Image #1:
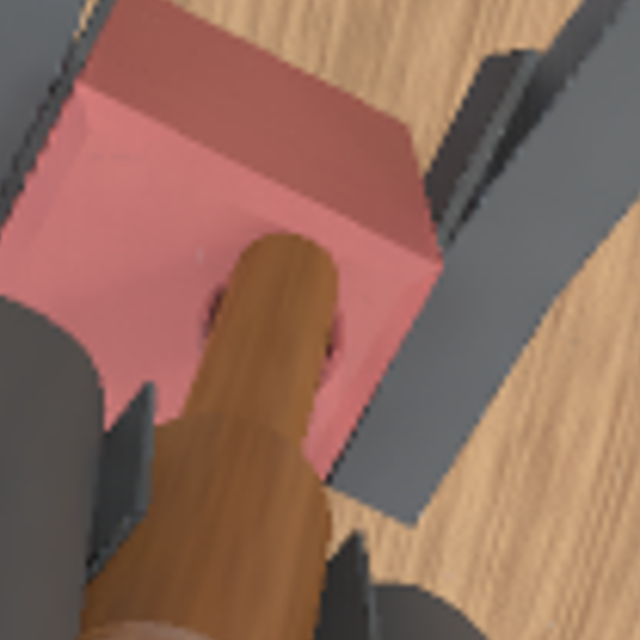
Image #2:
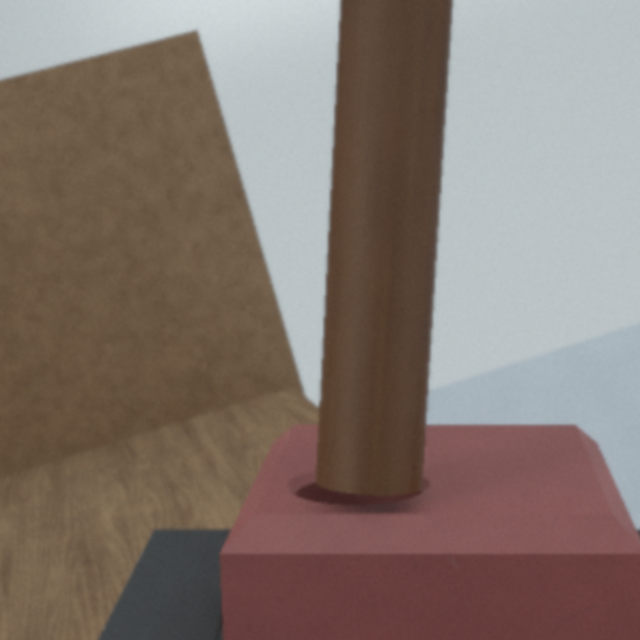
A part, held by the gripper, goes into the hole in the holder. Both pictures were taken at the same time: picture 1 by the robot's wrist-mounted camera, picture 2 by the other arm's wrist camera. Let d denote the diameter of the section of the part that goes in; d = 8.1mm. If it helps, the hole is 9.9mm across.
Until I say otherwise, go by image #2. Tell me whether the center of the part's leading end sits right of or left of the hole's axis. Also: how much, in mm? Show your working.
Tip at (368, 484), hole at (358, 484)
Gap along the axis ≈ 1.3 mm
Pushed straight in, it lands at (369, 500)
Its miss has a component of 10.6 px right
Scale that way ≈ 12.99 px/mm
Offset = 10.6 / 12.99 = 0.8 mm
Answer: 0.8 mm right
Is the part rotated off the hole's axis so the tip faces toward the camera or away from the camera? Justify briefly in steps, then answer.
If it were straight, the part would be seen about 74° from end-on
It's seen about 79° from end-on
Its rear end leans 79 - 74 = 5° away from the camera, so its tip points toward the camera
Answer: toward
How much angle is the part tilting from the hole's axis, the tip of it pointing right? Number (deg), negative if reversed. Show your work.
Tip at (368, 484)
30 mm back along its center line: (392, 74)
If it were straight, that would be at (363, 71)
The difference has a component of 29.5 px right
At about 14.12 px/mm, that's 29.5 / 14.12 = 2.1 mm
Its rear end leans asin(2.1 / 30) = 4° that way, so its tip points left
Answer: -4
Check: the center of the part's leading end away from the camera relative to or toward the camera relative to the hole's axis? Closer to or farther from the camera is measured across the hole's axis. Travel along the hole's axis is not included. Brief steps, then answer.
Image #2: tip at (368, 484), hole at (358, 484)
Image #1: tip at (285, 283), hole at (271, 335)
Let g be the gap along the axis, d the offset away from image #2's camera, and s the offset to the right in image #2
s ≈ 0.8 mm
In image #2 it looks 0.0 mm out along the axis: 0.96 g + 0.27 d = 0.0
In image #1 it looks -3.8 mm out along the axis: 0.3 g + 0.87 d - 0.38 s = -3.8
Solving: g = 1.3 mm, d = -4.4 mm
Answer: toward
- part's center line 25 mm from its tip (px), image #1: (248, 409)
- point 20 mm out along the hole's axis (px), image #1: (270, 424)
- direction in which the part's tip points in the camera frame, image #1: [0.09, -0.33, 0.94]
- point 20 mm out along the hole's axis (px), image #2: (354, 227)
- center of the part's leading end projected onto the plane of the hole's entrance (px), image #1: (285, 279)
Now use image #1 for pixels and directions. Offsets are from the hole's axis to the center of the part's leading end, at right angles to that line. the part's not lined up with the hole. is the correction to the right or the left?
to the left
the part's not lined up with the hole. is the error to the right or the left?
to the right
